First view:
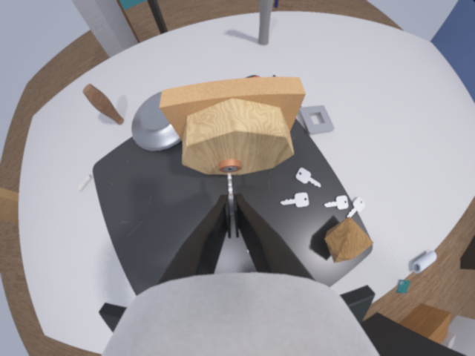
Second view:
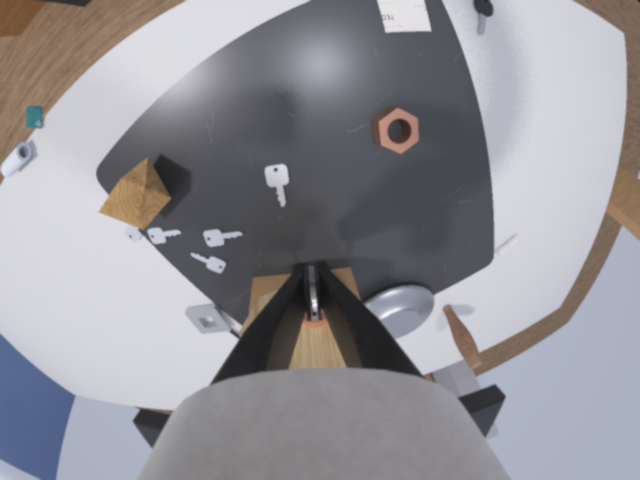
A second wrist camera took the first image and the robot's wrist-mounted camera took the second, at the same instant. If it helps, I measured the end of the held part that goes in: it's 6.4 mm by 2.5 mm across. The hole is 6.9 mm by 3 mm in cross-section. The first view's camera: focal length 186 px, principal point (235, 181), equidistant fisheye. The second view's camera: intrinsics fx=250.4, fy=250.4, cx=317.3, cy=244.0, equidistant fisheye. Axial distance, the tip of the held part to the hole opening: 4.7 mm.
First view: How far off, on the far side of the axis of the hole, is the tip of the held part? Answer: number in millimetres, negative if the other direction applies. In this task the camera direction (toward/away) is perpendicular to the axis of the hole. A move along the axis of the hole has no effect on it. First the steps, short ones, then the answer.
The first view: tip at (229, 173), hole at (230, 169)
The second view: tip at (315, 310), hole at (314, 312)
Let g be the gap along the axis, d the offset away from the first view's camera, and s the offset to the right in the first view
s ≈ -0.9 mm
In the first view it looks 3.9 mm out along the axis: 0.95 g + 0.31 d = 3.9
In the second view it looks 1.3 mm out along the axis: 0.62 g + 0.78 d + 0.03 s = 1.3
Solving: g = 4.8 mm, d = -2.1 mm
Answer: -2.1

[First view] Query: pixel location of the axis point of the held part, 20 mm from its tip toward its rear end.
(230, 195)

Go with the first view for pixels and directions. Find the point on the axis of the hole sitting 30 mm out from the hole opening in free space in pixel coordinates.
(232, 201)

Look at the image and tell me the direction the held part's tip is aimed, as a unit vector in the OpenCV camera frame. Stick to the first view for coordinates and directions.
[-0.08, -0.96, 0.26]

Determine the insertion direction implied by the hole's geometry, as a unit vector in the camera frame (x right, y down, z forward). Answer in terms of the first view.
[-0.08, -0.97, 0.25]

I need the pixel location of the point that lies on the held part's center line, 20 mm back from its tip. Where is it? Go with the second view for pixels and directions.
(313, 292)

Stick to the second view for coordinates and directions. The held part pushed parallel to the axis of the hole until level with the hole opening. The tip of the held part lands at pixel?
(315, 314)

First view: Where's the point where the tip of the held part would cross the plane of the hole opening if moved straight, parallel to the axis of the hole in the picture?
(228, 168)

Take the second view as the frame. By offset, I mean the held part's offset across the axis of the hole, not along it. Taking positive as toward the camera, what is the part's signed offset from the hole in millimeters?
+2.1 mm

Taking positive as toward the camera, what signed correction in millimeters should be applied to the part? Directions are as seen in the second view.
-2.1 mm
